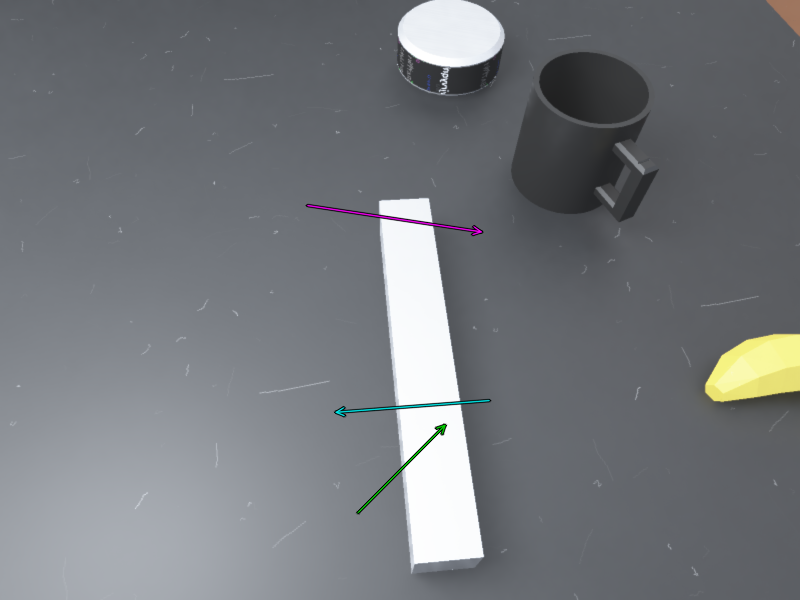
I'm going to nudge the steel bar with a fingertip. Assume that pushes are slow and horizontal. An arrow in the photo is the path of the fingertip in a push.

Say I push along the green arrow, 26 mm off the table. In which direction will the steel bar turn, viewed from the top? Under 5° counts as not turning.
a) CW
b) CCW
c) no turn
b
